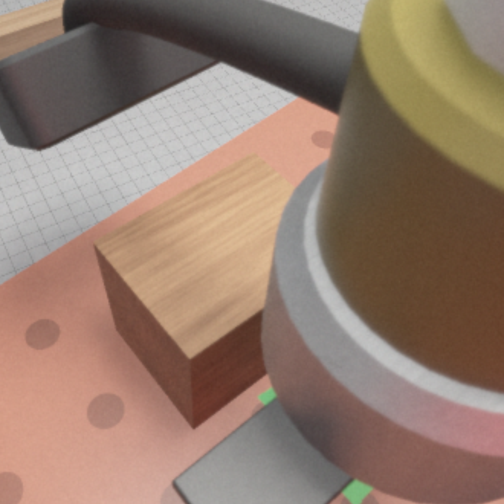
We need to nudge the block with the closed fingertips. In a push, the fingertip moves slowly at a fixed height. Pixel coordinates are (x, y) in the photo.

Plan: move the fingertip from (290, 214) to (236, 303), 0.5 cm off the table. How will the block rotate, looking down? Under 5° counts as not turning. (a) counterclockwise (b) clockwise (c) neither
c
